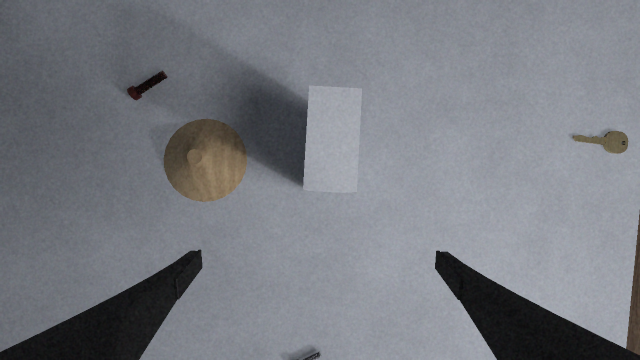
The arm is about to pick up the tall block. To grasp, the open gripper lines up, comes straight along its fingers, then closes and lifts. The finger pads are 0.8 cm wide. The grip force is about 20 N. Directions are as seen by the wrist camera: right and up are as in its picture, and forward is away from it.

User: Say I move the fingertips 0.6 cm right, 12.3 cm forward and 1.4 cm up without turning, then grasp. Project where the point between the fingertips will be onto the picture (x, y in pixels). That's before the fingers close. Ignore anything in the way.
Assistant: [326, 201]

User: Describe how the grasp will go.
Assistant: The fingers miss it, and close on air.

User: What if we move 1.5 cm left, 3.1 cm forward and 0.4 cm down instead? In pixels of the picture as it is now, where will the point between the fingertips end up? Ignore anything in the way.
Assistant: [287, 250]

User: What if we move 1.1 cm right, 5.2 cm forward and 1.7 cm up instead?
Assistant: [339, 204]

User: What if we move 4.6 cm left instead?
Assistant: [198, 258]
